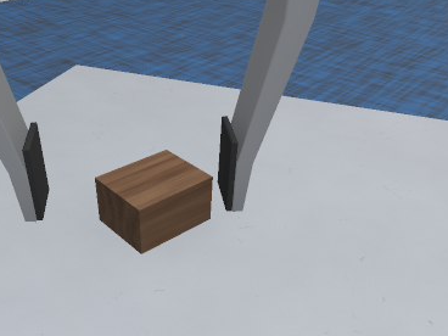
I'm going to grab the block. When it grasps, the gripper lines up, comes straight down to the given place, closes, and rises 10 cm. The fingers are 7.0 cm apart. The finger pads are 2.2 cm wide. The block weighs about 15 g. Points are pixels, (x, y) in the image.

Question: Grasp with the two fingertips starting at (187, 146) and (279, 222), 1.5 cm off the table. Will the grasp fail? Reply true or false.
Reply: true
